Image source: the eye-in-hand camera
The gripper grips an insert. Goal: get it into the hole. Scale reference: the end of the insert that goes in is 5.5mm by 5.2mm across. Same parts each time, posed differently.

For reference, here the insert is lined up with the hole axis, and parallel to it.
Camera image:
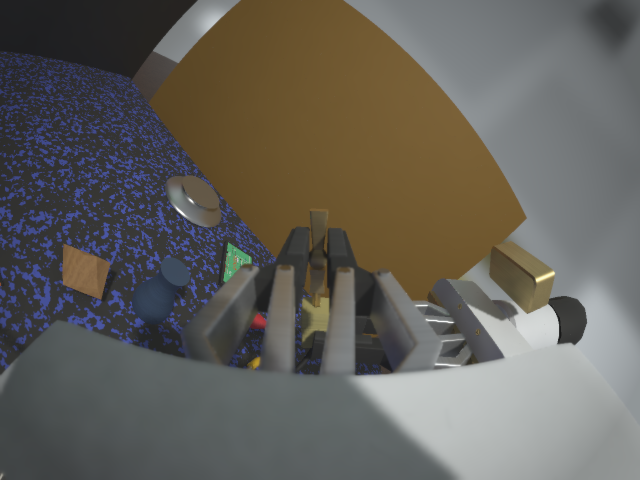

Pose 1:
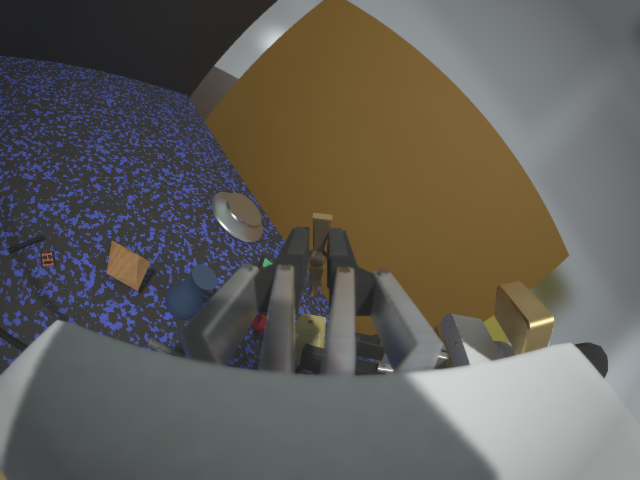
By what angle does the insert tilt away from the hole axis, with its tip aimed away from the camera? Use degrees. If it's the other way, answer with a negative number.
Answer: 21
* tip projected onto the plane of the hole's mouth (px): (312, 320)
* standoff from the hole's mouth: 23.4 mm

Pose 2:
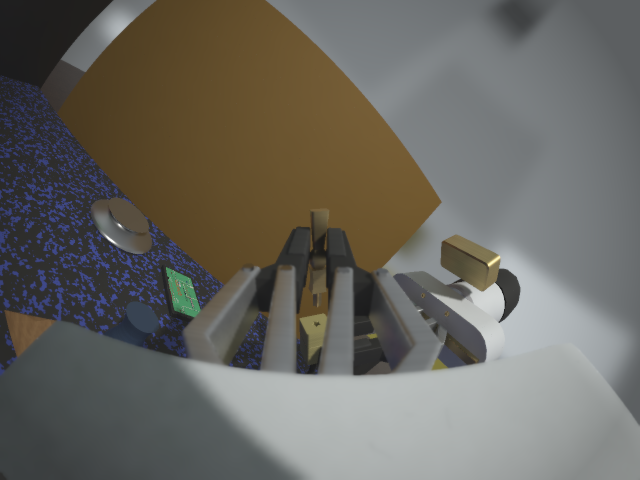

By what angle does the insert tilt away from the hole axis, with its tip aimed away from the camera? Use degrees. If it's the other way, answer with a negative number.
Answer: 0
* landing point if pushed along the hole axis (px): (316, 323)
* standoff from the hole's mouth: 15.9 mm

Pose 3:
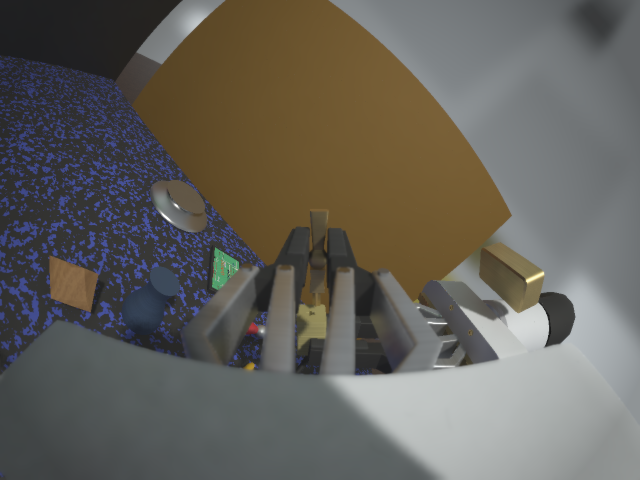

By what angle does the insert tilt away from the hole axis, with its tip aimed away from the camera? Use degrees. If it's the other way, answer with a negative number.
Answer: 1
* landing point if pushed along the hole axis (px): (316, 310)
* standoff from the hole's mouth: 4.5 mm

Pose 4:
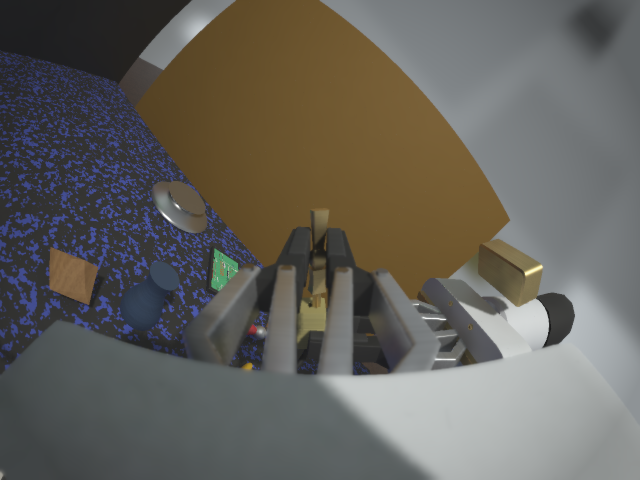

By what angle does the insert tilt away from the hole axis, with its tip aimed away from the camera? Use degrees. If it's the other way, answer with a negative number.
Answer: 0
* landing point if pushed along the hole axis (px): (316, 306)
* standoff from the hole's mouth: 0.1 mm

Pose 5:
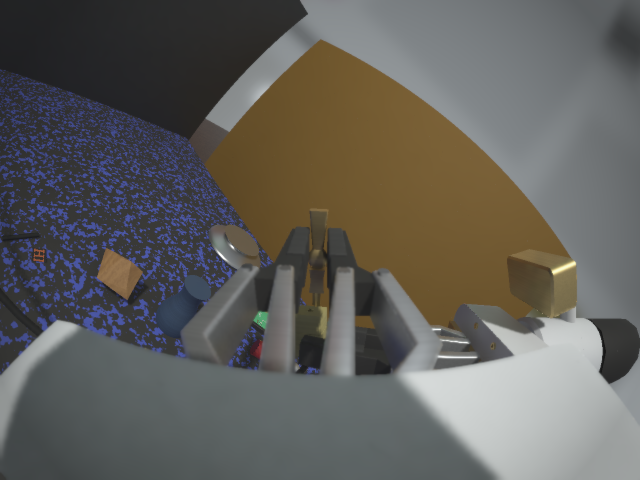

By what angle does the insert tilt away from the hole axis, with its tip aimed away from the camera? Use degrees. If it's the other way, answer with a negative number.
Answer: 17
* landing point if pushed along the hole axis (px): (316, 309)
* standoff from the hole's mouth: 3.1 mm

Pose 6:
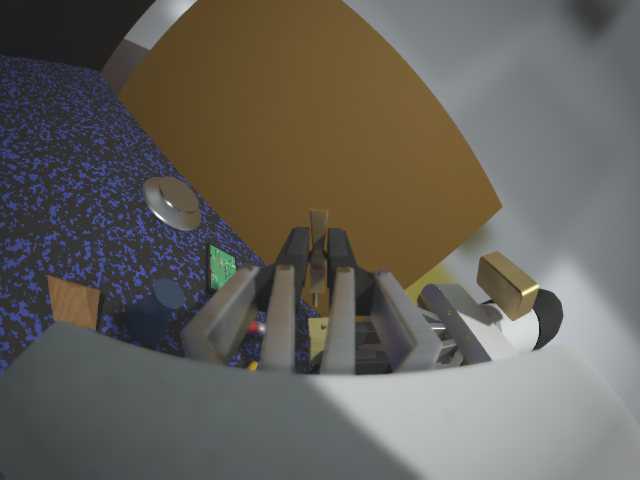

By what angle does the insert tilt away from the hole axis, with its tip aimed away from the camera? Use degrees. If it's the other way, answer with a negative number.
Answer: -4
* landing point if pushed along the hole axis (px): (315, 323)
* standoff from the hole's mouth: 16.9 mm

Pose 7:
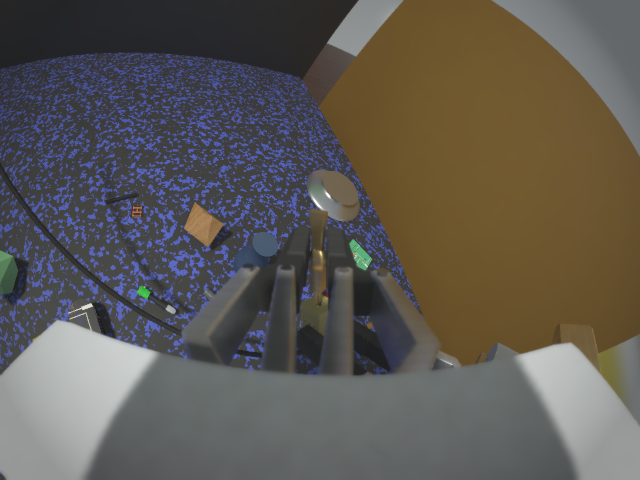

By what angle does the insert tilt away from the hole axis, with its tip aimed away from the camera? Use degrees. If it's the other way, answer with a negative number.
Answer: 5
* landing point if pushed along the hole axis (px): (317, 306)
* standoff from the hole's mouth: 4.0 mm
